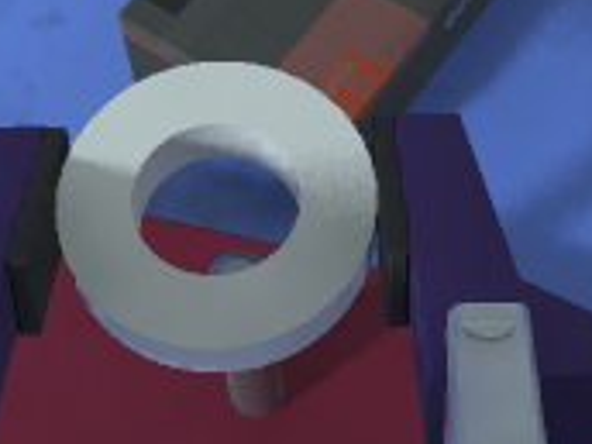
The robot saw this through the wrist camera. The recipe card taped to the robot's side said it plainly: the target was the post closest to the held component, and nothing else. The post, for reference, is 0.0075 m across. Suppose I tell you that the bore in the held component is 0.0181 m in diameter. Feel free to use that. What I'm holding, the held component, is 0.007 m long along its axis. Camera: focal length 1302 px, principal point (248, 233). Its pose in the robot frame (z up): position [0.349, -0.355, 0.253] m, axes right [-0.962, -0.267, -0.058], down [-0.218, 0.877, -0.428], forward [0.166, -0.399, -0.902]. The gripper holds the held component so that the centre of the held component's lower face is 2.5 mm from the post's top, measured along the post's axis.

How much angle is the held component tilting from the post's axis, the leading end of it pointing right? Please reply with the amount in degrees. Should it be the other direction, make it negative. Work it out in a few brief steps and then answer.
Leading end at (220, 227)
10 mm back along its center line: (213, 186)
If it were straight, that would be at (213, 186)
The difference has a component of 0.5 px right
At about 9.59 px/mm, that's 0.5 / 9.59 = 0.1 mm
Its back end leans asin(0.1 / 10) = 1° that way, so its leading end points left
Final answer: -1

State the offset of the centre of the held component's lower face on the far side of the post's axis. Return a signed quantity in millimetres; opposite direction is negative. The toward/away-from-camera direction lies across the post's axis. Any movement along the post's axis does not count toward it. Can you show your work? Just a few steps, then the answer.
Leading end at (220, 227), post at (238, 275)
Gap along the axis ≈ 2.5 mm
Pushed straight on, it lands at (222, 237)
Its miss has a component of 40.3 px to the far side
Scale that way ≈ 8.1 px/mm
Offset = 40.3 / 8.1 = 5.0 mm
Final answer: 5.0

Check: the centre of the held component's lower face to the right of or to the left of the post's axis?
Left

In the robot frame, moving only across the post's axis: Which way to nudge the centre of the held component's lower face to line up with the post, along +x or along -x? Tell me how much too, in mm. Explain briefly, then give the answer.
Move right ≈ 1.0 mm, along [-0.91, -0.42, 0.00]
Move to the far side ≈ -5.0 mm, along [0.42, -0.91, 0.00]
x: 1.0 × -0.91 + -5.0 × 0.42 = -3.0 mm
Final answer: -x, 3.0 mm

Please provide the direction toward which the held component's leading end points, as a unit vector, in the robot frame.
[0.01, 0.00, -1.00]

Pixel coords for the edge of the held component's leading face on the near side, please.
(245, 371)

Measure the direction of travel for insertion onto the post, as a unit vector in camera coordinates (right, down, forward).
[0.06, 0.43, 0.90]

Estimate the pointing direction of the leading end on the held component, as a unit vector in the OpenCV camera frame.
[0.05, 0.43, 0.90]
